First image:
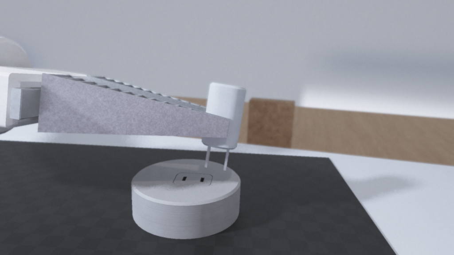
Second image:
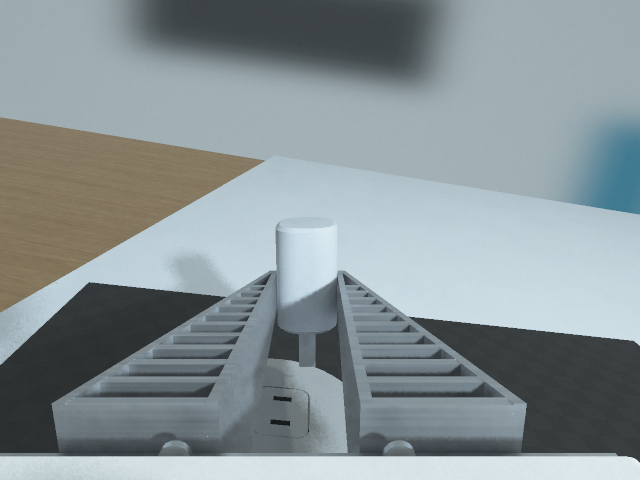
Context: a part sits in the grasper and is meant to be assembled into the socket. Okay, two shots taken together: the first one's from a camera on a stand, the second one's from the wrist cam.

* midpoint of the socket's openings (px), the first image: (193, 179)
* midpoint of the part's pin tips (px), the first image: (215, 167)
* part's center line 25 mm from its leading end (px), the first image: (221, 131)
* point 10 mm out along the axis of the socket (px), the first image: (193, 166)
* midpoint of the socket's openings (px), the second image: (281, 410)
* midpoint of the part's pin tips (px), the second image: (307, 358)
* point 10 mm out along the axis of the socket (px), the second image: (284, 388)
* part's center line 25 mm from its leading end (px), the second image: (307, 300)
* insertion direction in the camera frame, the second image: [-0.13, 0.93, 0.34]
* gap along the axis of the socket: 12.9 mm
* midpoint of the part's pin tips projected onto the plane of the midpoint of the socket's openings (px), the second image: (303, 384)
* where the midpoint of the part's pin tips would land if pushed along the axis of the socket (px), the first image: (215, 185)
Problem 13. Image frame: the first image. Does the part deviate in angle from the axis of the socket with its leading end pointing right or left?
left
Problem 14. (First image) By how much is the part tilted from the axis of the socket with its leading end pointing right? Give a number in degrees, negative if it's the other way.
-7
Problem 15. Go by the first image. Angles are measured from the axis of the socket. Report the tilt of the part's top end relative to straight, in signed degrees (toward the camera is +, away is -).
-7°
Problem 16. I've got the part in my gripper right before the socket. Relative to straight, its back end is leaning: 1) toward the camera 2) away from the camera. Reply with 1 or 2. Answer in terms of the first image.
2
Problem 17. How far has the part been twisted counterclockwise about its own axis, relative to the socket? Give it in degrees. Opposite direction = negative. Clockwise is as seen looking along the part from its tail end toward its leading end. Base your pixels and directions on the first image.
-1
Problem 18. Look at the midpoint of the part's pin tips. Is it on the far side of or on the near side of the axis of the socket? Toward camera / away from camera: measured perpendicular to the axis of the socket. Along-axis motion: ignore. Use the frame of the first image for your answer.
near side
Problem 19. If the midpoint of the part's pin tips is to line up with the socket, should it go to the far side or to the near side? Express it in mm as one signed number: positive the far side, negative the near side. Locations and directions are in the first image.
+10.1
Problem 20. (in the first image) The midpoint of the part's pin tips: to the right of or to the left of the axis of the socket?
right
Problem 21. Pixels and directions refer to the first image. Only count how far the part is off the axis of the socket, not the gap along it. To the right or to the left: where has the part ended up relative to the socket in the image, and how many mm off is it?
To the right, 15.1 mm
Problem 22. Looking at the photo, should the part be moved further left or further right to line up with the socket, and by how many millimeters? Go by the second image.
Further left, 7.4 mm
